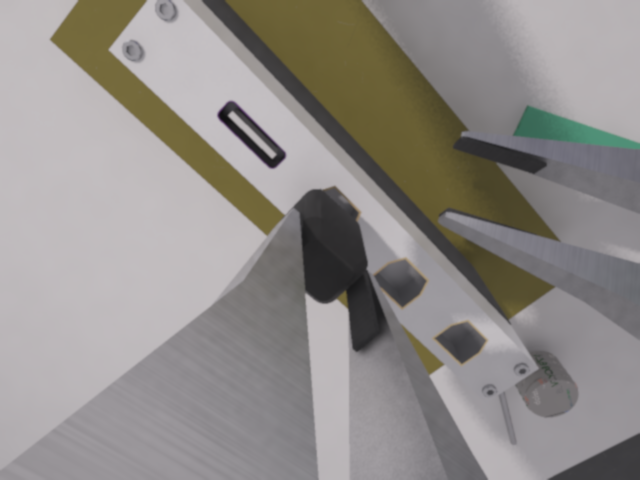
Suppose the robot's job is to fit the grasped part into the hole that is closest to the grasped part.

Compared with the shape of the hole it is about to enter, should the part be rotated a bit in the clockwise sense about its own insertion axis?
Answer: Yes

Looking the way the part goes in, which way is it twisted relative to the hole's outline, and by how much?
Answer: Counterclockwise, 4°

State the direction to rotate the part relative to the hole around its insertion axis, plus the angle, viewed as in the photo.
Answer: clockwise, 4°

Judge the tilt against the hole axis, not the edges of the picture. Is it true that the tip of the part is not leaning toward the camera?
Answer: Yes

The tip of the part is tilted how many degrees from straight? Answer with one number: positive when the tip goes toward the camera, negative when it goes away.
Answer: -2°

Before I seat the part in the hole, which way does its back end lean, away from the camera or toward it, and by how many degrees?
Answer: Toward the camera, by 2 degrees.

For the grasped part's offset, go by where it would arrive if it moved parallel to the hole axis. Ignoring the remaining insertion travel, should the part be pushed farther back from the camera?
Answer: Yes.

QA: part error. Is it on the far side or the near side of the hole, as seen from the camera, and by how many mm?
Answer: Near side, 1 mm

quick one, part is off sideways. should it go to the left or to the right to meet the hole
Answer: to the right

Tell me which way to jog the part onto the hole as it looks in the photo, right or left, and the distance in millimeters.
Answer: Right, 4 millimeters
